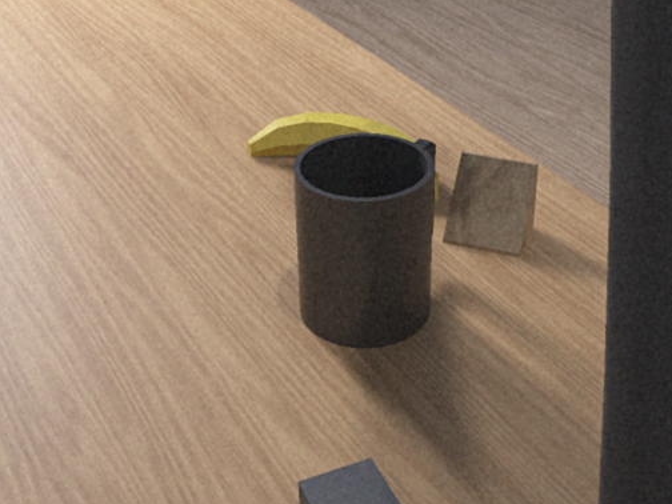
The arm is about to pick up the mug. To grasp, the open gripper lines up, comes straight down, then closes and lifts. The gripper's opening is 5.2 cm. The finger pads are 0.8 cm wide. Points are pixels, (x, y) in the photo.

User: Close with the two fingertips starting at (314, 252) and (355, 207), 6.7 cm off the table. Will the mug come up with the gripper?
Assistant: Yes.
